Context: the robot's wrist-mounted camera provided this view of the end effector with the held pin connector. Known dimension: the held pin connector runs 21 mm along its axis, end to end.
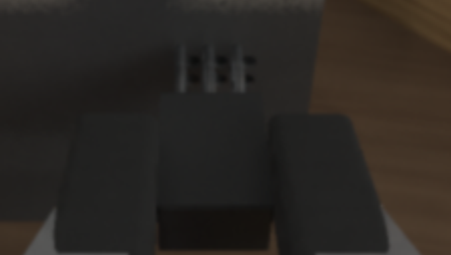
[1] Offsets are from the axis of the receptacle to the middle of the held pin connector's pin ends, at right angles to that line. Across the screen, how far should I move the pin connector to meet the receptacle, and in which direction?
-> 1 mm to the right
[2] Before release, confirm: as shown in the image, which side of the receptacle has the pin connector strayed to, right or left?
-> Left
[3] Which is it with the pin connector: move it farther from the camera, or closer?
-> Move it farther from the camera, 3 mm.
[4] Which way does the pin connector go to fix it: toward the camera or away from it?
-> Away from the camera, 3 mm.
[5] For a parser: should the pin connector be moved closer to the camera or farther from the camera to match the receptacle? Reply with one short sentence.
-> It should be moved farther from the camera.
